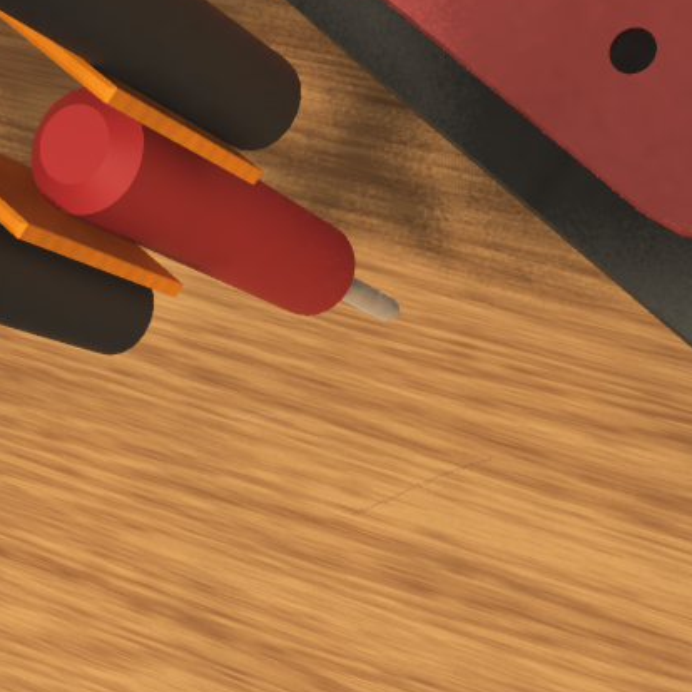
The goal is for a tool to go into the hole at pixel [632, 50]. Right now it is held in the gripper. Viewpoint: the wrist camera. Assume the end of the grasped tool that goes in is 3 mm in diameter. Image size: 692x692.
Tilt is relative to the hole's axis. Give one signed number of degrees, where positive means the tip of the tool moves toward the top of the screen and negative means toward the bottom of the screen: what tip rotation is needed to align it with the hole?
3.1
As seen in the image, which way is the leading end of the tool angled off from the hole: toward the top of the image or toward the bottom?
bottom
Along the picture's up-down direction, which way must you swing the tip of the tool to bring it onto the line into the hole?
Upward
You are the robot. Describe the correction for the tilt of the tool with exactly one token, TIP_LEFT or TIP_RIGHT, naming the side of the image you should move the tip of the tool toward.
TIP_LEFT
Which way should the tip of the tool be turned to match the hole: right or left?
Left
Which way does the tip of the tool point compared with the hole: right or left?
Right
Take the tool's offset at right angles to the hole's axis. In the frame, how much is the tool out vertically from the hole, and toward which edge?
30 mm, toward the bottom edge
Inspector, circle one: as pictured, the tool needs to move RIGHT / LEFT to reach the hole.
Right
